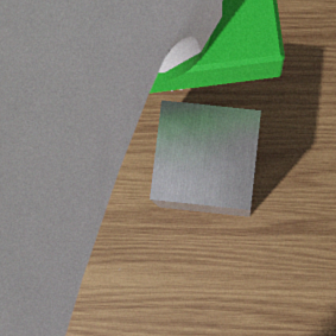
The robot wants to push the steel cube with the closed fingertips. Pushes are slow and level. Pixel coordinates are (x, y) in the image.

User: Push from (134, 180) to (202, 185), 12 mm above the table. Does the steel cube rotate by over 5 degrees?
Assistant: Yes.

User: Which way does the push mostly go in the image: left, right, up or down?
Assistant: right
